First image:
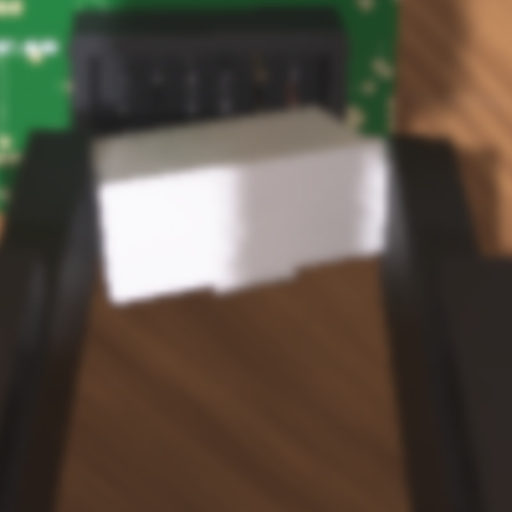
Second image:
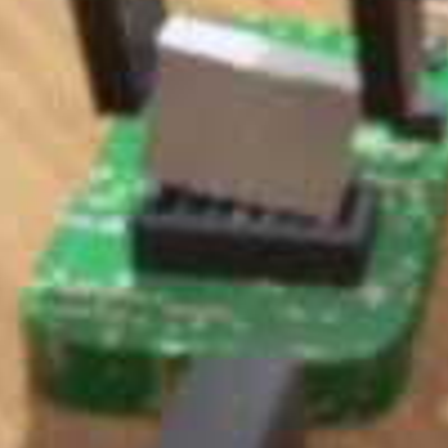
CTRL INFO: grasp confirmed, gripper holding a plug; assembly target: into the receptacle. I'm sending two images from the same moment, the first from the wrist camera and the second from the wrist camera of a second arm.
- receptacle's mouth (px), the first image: (209, 99)
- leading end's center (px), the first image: (205, 169)
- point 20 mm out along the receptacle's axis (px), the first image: (218, 183)
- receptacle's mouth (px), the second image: (256, 199)
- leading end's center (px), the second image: (240, 184)
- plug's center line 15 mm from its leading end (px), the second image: (264, 88)
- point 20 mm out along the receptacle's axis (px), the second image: (253, 84)
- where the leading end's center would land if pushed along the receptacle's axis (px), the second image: (241, 222)
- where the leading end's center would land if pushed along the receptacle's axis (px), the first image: (203, 142)
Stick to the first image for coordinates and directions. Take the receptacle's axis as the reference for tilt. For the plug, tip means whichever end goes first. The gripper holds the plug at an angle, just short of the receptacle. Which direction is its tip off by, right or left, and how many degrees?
Left, 12.4 degrees
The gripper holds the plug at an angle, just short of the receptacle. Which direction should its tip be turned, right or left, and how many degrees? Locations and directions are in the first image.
Right, 12.4 degrees
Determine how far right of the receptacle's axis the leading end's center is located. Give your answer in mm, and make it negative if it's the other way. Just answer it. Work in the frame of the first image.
-1
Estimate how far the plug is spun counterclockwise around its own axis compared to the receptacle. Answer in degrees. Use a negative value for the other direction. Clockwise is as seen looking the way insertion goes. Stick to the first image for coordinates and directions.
+3.5
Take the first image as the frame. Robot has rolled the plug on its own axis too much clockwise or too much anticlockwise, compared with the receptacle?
anticlockwise
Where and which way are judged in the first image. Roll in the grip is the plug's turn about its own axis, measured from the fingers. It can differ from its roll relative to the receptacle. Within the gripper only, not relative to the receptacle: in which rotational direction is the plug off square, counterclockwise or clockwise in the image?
Counterclockwise
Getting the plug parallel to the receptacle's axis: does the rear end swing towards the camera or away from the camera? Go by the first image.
away
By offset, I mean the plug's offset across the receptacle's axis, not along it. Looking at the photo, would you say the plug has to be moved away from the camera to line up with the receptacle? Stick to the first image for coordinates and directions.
No
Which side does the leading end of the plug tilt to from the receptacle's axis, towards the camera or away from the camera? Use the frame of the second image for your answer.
towards
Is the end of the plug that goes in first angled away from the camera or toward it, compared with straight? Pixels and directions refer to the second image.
toward
